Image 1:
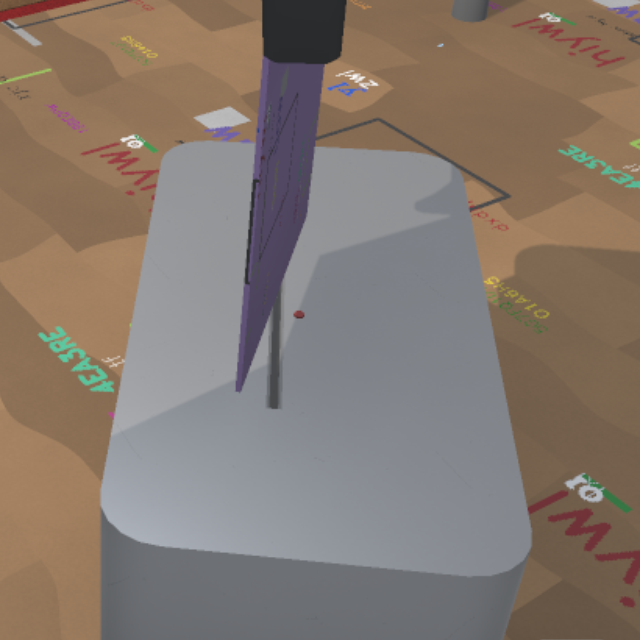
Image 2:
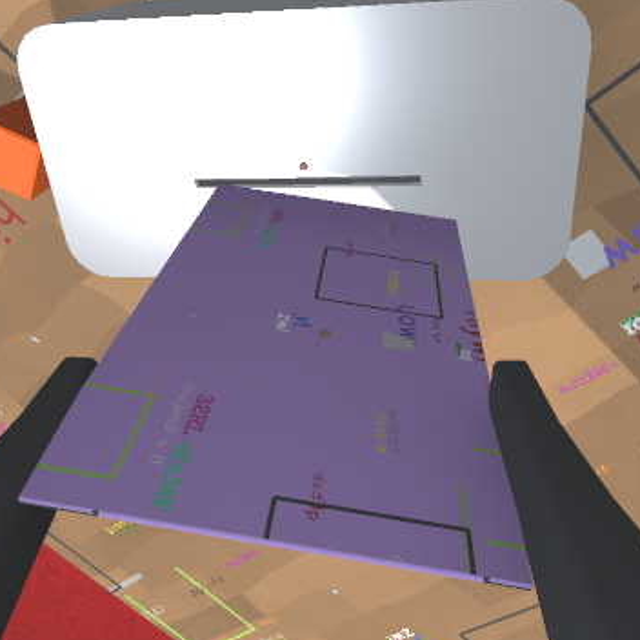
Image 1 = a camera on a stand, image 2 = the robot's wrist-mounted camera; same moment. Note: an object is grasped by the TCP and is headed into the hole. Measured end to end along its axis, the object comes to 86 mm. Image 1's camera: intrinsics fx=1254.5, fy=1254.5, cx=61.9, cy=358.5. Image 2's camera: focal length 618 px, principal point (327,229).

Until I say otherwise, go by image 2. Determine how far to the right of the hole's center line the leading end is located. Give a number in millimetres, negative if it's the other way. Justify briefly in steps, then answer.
Leading end at (336,203), hole at (305,182)
Gap along the axis ≈ 9.9 mm
Pushed straight in, it lands at (341,186)
Its miss has a component of 35.6 px to the right
Scale that way ≈ 4.16 px/mm
Offset = 35.6 / 4.16 = 8.6 mm
So: +8.6

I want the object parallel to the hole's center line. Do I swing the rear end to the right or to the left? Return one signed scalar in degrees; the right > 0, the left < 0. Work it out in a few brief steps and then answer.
Leading end at (336,203)
50 mm back along its center line: (310,334)
If it were straight, that would be at (297,333)
The difference has a component of 11.7 px to the right
At about 6.5 px/mm, that's 11.7 / 6.5 = 1.8 mm
Its rear end leans asin(1.8 / 50) = 2° that way, so its leading end points to the left
So: -2

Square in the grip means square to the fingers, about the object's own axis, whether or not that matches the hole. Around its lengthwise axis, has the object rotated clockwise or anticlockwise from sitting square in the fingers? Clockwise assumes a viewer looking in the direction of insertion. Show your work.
Across its leading end, its midline runs from (225,185) to (449,220)
Square in the fingers, that would run from (225,200) to (451,205)
So it's rolled about 8° clockwise
So: Clockwise

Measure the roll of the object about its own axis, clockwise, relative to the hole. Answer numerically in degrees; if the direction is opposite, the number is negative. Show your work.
Across its leading end, its midline runs from (225,185) to (449,220)
Matched to the hole, that would run from (226,205) to (451,200)
So it's rolled about 11° clockwise
So: +11
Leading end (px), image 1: (274,296)
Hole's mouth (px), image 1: (276,313)
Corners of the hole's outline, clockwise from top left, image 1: (275,238), (283,238), (278,403), (269,403)
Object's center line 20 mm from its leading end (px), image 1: (283,202)
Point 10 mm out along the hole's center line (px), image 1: (281,269)
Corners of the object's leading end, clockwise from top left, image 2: (225,184), (449,218), (448,222), (225,187)
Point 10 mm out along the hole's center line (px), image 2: (297,198)
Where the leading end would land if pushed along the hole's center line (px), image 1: (269,341)
